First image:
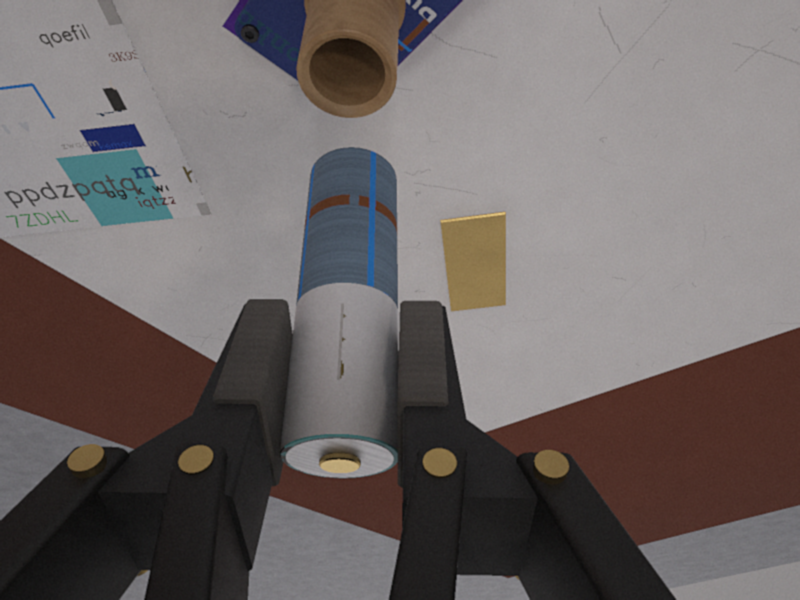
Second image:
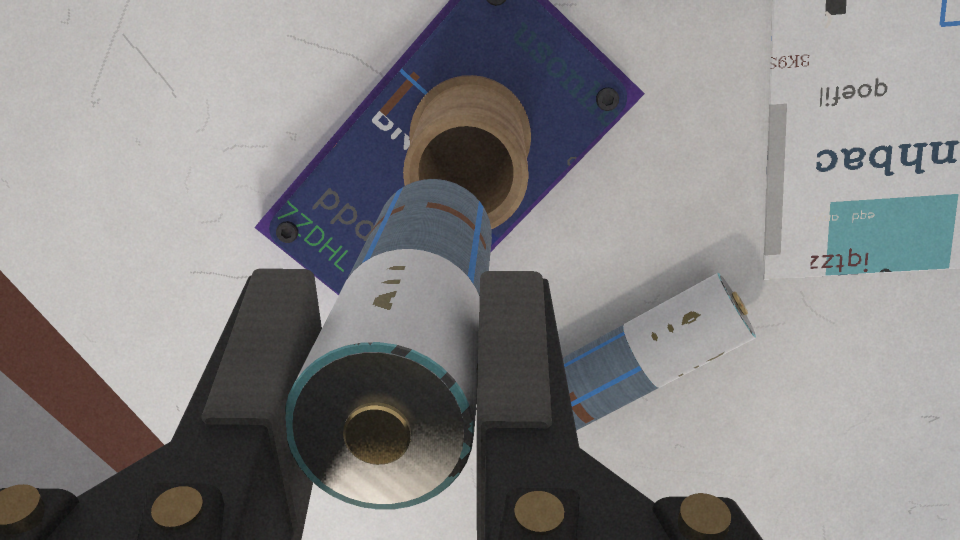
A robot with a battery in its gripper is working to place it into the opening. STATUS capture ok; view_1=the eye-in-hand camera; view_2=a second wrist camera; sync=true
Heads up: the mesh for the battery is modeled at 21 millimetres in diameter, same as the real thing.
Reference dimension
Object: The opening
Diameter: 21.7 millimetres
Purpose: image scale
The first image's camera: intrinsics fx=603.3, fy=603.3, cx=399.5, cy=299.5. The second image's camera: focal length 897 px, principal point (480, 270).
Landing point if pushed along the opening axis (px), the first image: (362, 77)
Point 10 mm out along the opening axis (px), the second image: (464, 187)
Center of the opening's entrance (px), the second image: (465, 175)
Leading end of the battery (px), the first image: (353, 179)
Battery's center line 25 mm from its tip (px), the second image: (420, 283)
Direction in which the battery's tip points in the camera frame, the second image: [0.04, -0.34, 0.94]
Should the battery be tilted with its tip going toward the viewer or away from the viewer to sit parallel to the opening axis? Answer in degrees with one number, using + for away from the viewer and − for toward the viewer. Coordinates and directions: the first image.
1
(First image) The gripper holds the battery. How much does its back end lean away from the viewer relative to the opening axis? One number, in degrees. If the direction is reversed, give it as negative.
1
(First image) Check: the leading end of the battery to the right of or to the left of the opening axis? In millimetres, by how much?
Right, 4 mm
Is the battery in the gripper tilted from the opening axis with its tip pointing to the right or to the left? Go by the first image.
Left
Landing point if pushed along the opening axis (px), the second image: (446, 175)
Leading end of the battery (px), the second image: (434, 234)
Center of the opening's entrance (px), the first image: (346, 77)
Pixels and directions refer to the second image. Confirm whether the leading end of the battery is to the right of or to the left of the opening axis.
Left
